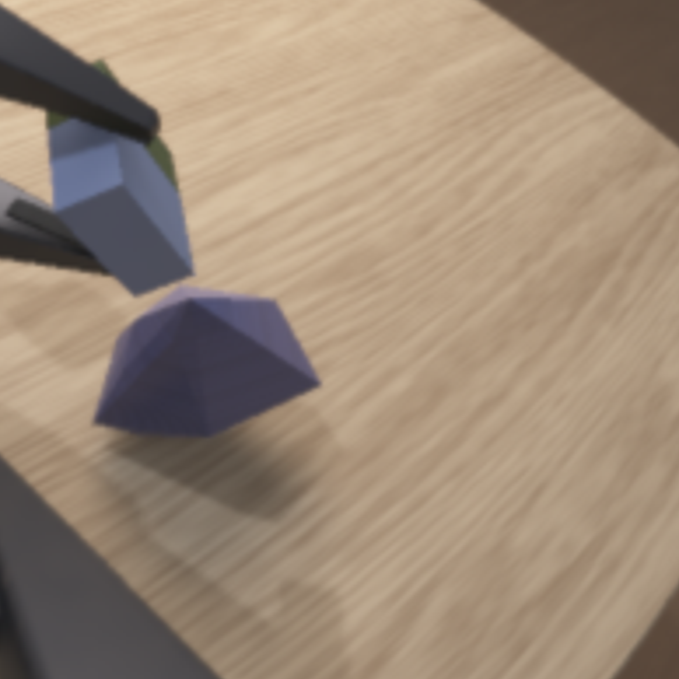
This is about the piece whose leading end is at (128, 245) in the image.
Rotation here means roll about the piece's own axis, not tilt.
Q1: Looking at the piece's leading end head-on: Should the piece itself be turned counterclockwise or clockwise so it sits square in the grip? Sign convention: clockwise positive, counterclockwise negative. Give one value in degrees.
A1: 30
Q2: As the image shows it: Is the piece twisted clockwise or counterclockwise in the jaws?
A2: counterclockwise
